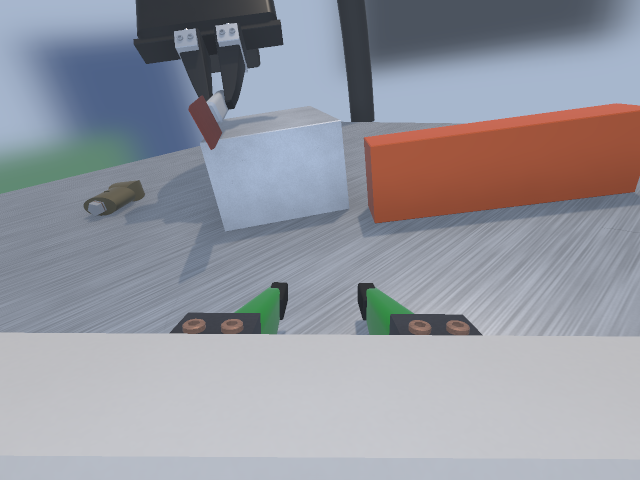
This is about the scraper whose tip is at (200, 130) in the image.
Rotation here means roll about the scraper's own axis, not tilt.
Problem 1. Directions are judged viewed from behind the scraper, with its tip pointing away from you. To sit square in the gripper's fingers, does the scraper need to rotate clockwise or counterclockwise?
Counterclockwise

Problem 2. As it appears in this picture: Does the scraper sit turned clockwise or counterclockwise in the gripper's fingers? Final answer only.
Counterclockwise
